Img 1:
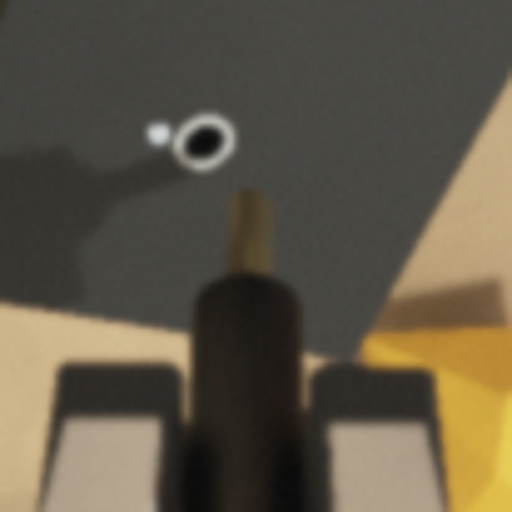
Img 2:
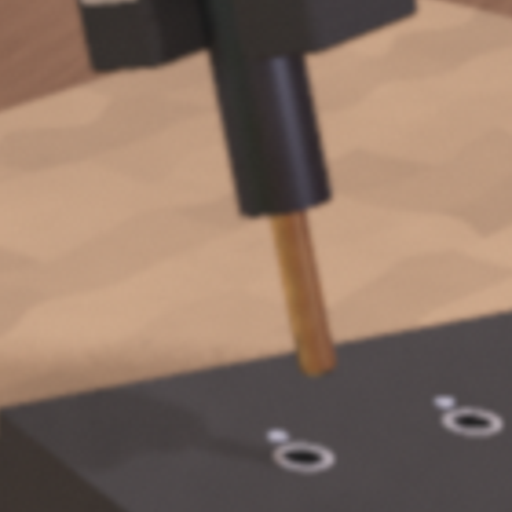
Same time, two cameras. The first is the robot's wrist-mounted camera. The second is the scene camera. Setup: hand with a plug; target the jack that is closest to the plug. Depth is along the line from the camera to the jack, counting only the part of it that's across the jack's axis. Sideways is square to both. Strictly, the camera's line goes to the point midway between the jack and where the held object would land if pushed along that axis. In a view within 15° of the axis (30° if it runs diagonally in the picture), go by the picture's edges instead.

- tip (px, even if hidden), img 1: (249, 201)
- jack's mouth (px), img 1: (204, 142)
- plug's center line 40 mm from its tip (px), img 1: (244, 488)
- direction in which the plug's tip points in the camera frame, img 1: [0.00, -0.73, 0.68]
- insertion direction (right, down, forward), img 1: [-0.29, -0.71, 0.64]
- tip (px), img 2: (319, 372)
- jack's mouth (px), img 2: (303, 457)
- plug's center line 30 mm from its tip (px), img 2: (264, 94)
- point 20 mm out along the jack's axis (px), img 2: (313, 281)
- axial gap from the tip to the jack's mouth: 10.4 mm
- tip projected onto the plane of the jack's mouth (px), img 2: (314, 464)
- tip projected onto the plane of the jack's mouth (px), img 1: (221, 145)
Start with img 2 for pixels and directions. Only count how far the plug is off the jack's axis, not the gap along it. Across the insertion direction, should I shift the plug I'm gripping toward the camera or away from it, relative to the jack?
I should shift it away from the camera.
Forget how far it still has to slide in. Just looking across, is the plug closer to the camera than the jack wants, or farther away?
closer
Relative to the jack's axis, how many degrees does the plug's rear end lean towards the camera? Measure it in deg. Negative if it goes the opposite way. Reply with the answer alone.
-9.2
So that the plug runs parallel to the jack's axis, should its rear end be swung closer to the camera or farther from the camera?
closer
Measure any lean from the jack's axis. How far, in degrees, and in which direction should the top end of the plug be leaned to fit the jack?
14.0° to the right
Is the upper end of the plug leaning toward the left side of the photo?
Yes
